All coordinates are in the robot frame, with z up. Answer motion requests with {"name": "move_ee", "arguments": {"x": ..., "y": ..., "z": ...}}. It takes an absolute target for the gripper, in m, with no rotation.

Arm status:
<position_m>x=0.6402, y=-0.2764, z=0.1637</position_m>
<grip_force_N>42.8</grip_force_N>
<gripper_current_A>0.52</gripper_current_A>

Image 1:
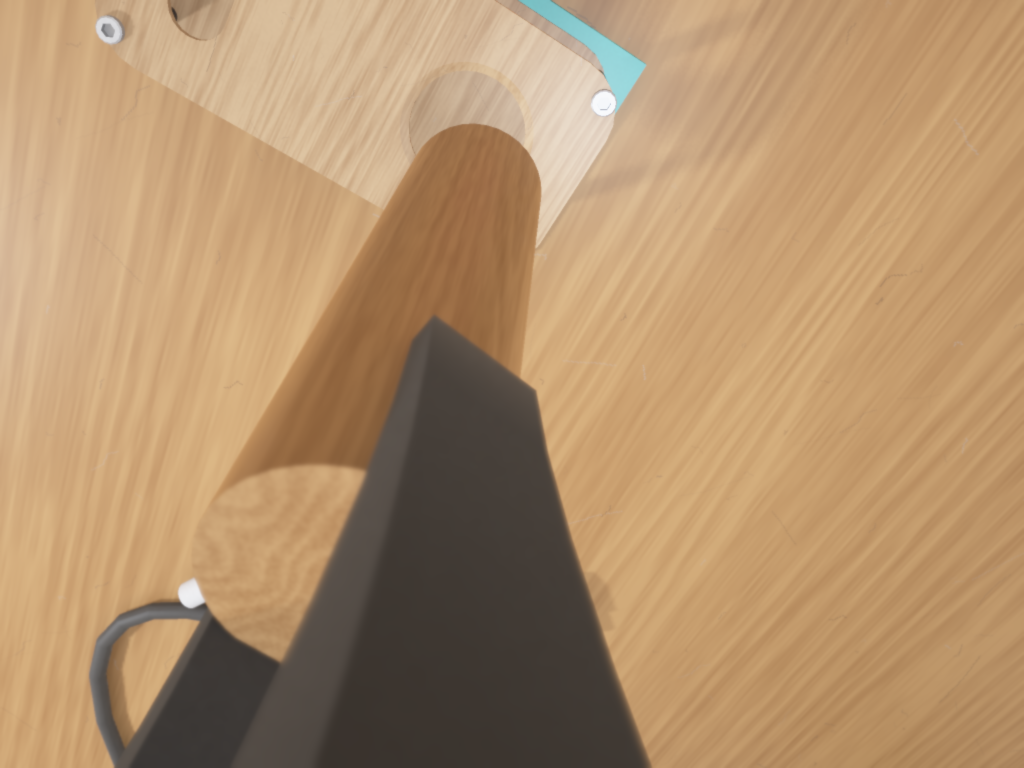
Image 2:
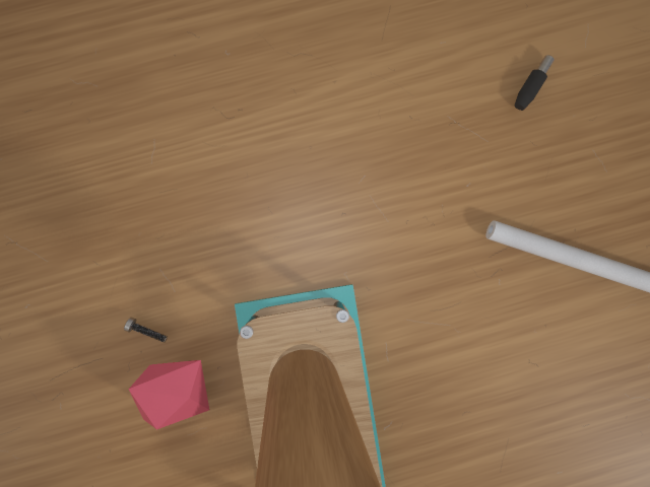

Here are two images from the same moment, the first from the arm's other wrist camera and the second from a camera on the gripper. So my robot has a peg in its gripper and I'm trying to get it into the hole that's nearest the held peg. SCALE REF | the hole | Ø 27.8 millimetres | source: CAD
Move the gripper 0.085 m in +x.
{"name": "move_ee", "arguments": {"x": 0.7252, "y": -0.2764, "z": 0.1637}}
